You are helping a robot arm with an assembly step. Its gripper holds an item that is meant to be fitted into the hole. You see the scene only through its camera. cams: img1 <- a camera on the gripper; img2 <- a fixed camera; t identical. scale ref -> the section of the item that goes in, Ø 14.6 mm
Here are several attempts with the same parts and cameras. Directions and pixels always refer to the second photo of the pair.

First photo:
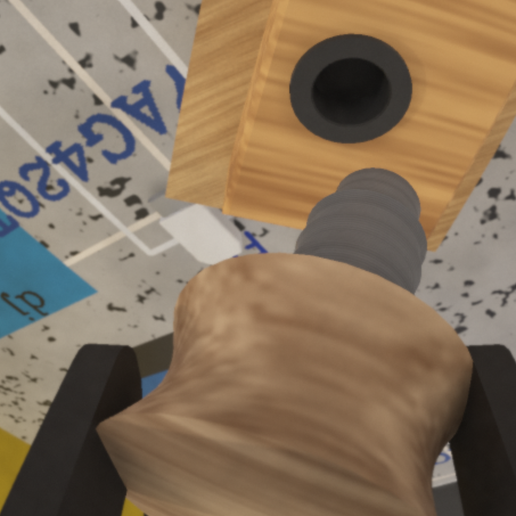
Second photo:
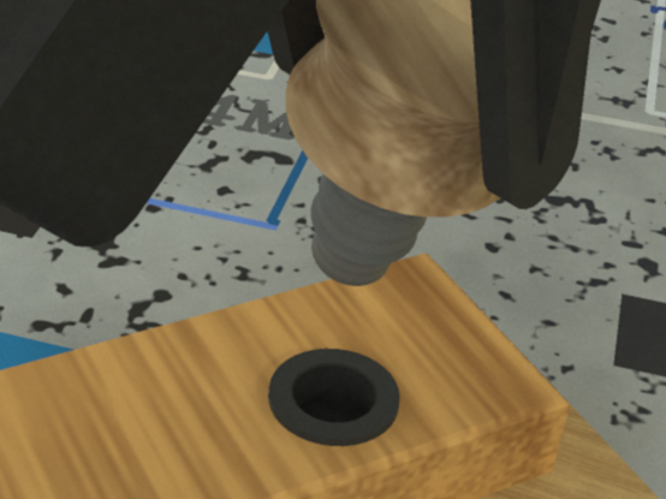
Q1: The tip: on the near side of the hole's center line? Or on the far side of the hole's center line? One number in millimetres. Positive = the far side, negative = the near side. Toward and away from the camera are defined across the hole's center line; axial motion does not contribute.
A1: 3.6
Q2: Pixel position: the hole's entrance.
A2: [334, 391]
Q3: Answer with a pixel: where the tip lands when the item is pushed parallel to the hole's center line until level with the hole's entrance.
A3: [336, 379]

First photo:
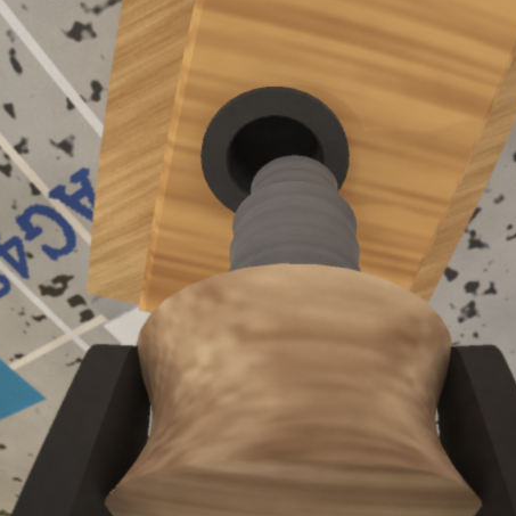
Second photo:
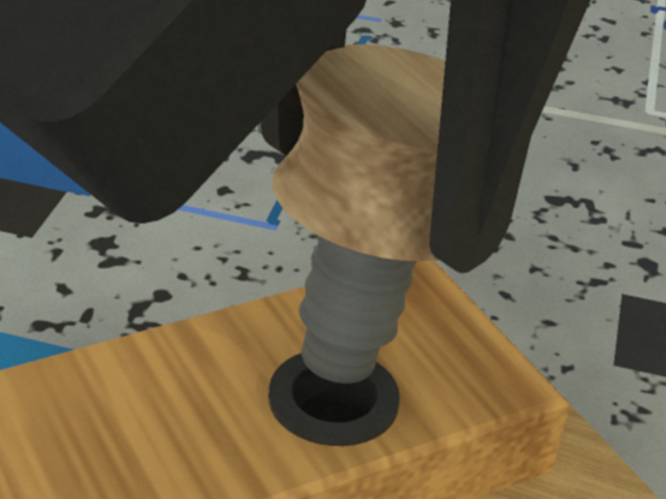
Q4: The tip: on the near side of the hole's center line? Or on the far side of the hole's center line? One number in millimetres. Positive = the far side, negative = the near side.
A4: 4.7
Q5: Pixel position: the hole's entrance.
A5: [334, 391]
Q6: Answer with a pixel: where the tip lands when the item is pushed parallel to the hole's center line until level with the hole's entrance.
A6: [335, 375]

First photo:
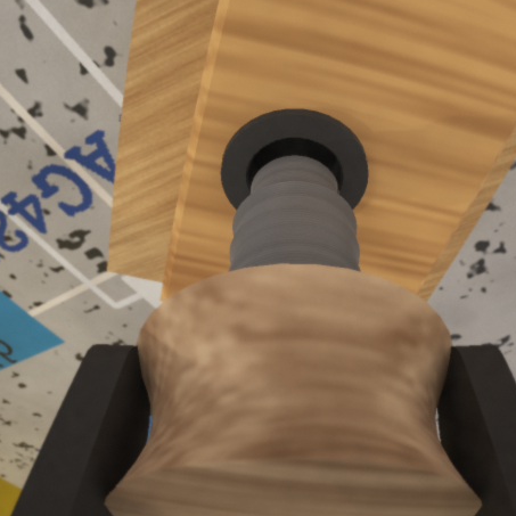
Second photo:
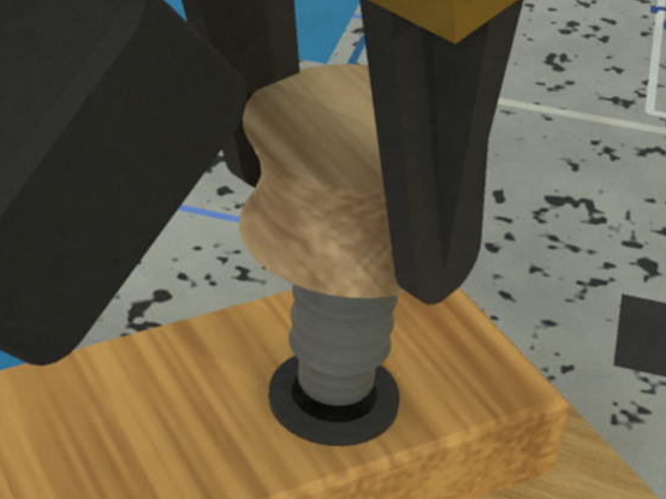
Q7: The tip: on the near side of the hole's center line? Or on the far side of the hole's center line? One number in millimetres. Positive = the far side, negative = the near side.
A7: 0.0
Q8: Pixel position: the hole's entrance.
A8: [334, 391]
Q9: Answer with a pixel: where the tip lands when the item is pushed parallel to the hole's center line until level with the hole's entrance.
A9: [334, 391]

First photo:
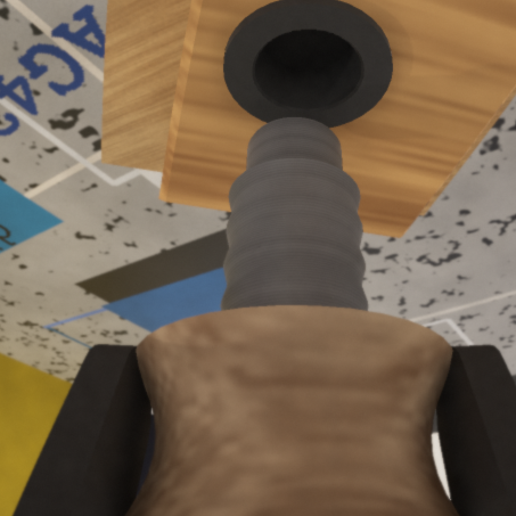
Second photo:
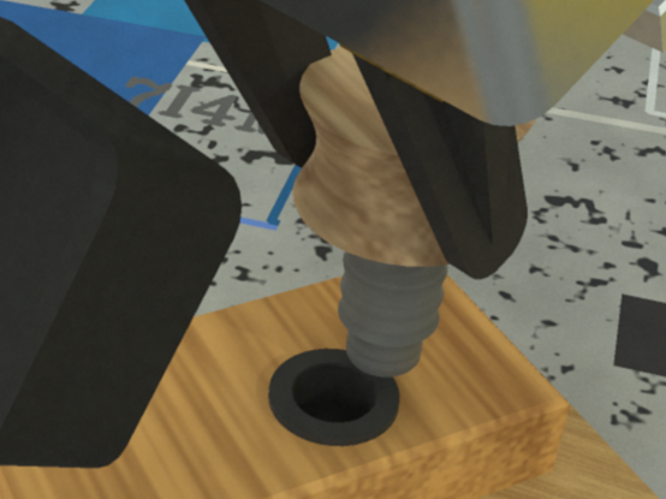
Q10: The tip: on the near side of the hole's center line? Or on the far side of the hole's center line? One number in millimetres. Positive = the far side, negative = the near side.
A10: 6.6
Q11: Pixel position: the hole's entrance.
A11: [334, 391]
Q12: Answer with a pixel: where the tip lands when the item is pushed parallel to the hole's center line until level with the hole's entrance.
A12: [380, 374]

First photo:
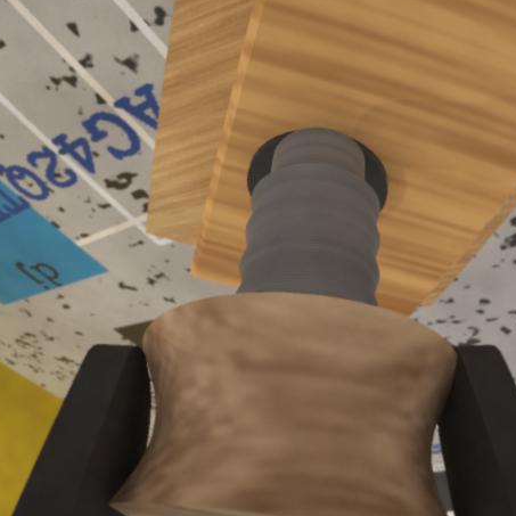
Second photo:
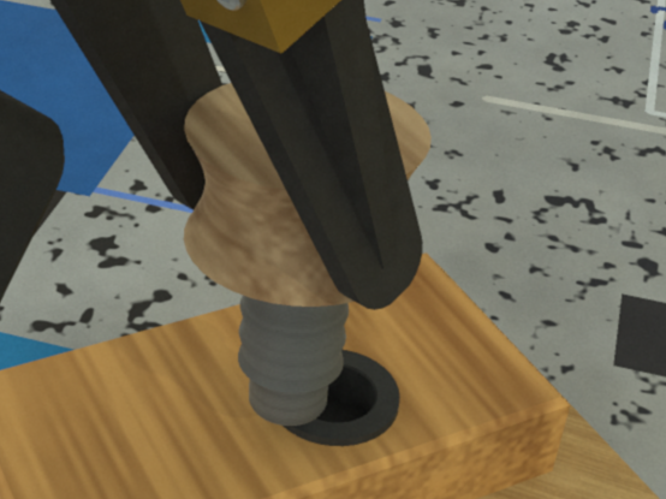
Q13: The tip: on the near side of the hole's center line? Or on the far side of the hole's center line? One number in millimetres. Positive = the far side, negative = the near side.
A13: -8.3
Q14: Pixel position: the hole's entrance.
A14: [334, 391]
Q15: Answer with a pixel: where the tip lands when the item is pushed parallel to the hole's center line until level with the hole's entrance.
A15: [286, 417]

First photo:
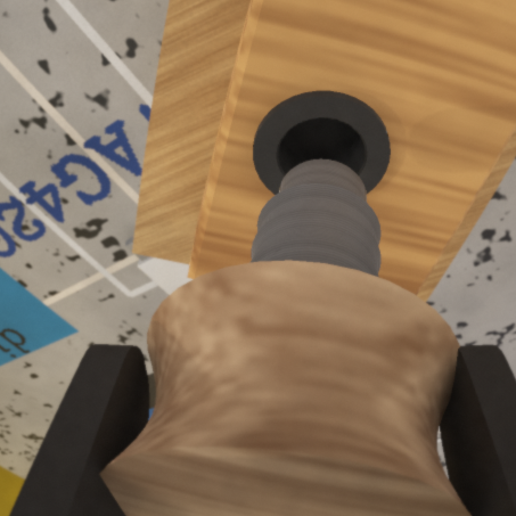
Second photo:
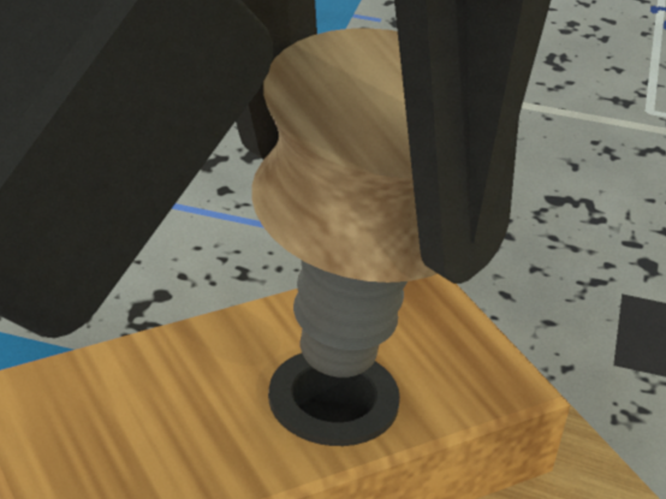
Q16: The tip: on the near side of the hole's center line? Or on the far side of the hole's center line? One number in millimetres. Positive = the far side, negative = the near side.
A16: -0.6
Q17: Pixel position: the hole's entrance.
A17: [334, 391]
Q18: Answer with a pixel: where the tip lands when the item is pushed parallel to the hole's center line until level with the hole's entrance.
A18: [333, 393]
